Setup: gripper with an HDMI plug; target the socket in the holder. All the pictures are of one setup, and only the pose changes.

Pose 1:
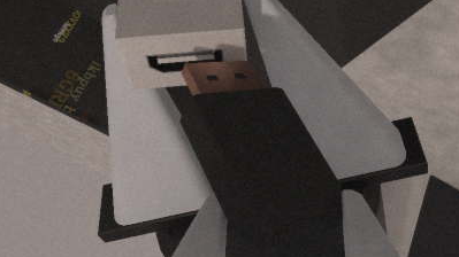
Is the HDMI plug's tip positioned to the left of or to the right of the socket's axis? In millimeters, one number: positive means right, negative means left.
5

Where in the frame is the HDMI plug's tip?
[213, 69]

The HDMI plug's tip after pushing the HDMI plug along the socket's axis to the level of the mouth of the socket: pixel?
[213, 59]

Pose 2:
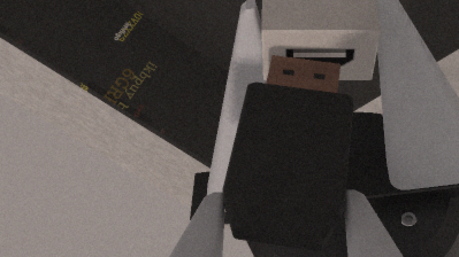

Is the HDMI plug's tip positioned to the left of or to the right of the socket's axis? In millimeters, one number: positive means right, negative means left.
-3

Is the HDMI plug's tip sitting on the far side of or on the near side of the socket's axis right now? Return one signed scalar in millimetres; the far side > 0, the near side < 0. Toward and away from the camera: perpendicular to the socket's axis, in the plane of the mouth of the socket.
-2

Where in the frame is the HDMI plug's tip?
[305, 66]

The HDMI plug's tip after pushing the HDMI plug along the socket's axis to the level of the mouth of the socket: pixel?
[305, 52]

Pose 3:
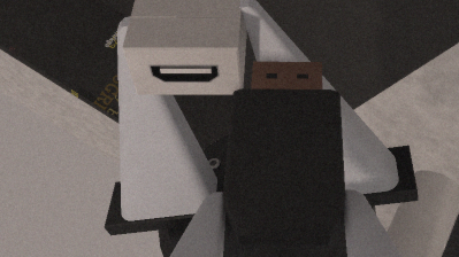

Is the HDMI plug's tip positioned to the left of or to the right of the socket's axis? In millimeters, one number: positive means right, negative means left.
22

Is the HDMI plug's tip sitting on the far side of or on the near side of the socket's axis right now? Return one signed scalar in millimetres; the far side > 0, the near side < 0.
-9

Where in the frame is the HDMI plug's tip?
[287, 68]

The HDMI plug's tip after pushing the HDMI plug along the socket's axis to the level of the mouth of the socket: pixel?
[287, 52]

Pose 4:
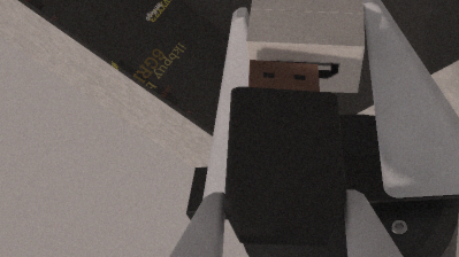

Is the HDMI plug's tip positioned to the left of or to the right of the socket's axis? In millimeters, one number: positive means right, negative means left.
-5

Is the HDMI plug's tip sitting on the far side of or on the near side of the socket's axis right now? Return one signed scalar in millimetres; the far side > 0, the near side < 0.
-3

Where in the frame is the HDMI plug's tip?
[282, 68]

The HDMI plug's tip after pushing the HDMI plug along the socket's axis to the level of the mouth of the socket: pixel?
[283, 59]

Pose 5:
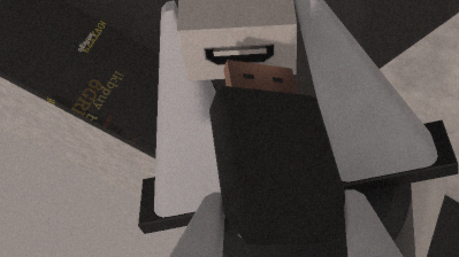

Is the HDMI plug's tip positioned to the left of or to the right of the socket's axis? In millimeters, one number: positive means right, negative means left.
3

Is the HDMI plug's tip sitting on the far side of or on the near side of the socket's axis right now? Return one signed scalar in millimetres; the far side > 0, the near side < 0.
-1

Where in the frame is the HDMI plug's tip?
[256, 71]

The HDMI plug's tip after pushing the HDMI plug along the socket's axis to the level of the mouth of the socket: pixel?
[255, 52]

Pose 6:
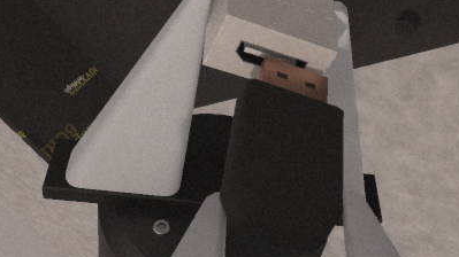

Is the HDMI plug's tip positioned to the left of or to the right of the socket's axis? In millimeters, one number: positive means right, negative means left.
5

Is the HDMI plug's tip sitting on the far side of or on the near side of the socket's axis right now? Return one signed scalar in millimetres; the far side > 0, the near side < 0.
3

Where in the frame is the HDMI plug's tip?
[293, 73]

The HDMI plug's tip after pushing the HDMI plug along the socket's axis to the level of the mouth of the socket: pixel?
[293, 70]

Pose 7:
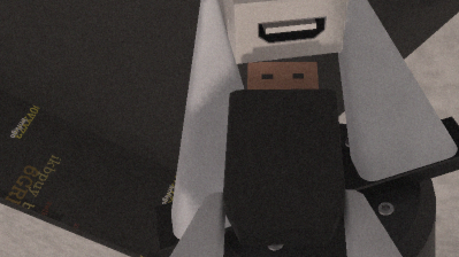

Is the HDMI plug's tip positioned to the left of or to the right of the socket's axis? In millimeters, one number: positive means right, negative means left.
-5

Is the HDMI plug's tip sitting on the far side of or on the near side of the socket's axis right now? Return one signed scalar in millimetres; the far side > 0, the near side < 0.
3

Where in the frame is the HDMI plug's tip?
[282, 68]

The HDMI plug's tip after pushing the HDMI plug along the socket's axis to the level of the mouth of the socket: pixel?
[274, 48]
